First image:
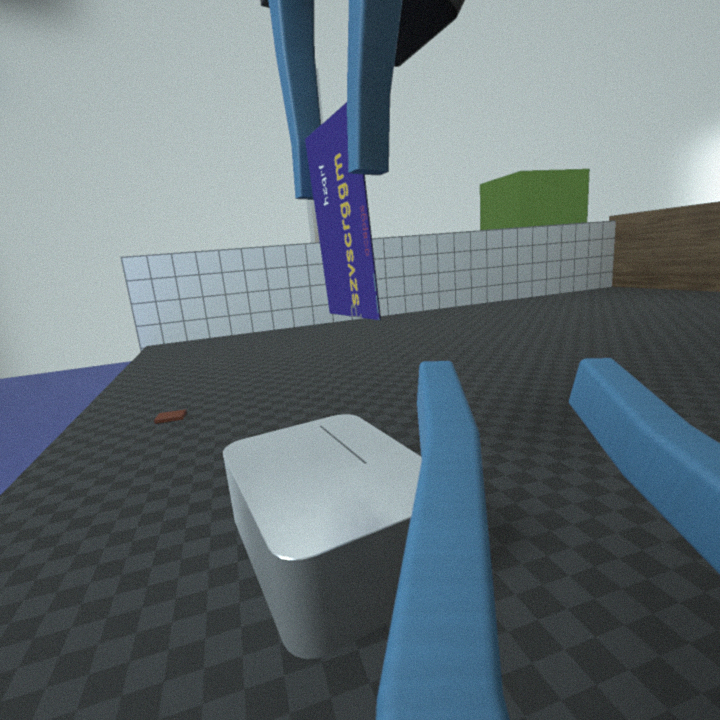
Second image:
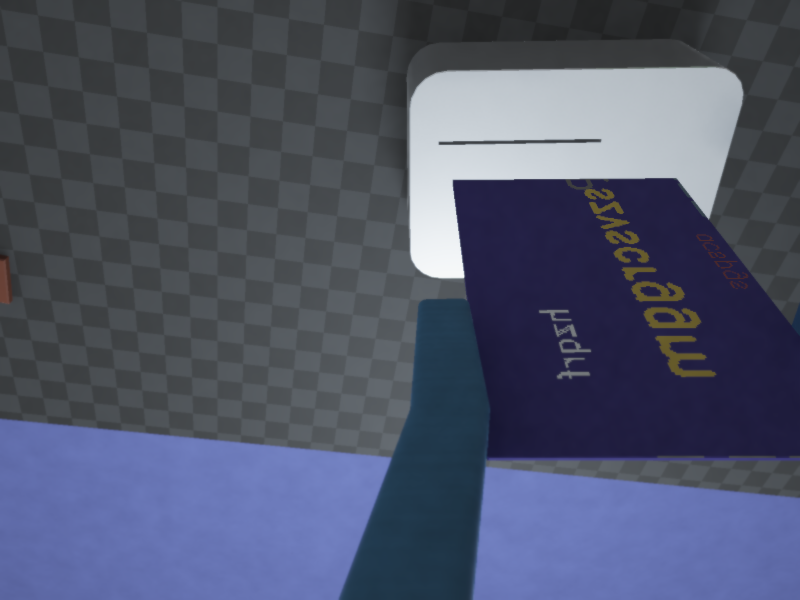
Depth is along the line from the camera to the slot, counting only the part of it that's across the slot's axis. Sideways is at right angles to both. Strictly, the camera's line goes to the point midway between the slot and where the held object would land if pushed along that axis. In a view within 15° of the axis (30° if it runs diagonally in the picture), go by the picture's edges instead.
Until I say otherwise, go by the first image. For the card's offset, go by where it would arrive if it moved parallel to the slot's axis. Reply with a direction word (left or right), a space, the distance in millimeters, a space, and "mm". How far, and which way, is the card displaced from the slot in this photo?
right 11.6 mm
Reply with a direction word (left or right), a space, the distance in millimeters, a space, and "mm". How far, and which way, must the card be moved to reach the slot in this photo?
left 11.6 mm
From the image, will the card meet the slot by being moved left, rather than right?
Yes
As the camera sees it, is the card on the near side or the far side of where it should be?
the far side
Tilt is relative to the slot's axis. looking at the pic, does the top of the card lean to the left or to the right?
left
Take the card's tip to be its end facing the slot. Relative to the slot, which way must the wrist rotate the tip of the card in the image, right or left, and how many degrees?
Left, 2 degrees
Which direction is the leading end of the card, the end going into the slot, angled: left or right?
right
